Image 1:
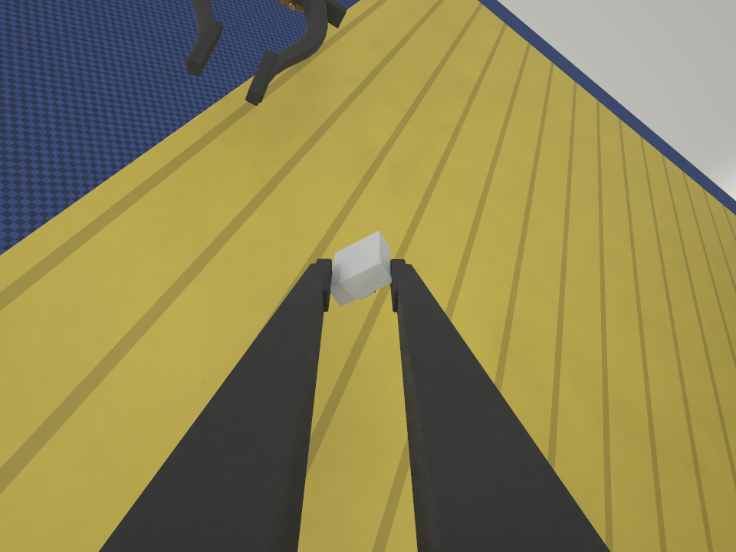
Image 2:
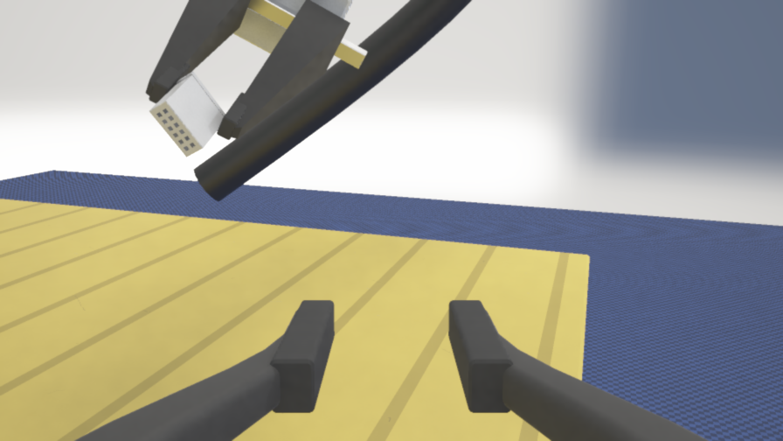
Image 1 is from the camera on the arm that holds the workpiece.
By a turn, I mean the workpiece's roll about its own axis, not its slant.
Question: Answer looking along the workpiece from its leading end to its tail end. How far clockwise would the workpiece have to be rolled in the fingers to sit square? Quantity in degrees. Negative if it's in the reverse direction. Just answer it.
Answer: -31
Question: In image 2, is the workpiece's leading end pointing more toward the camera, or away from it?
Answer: Toward
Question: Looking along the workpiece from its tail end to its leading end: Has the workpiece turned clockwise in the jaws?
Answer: No
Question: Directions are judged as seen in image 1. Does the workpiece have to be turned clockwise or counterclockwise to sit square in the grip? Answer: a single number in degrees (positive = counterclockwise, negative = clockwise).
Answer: -31
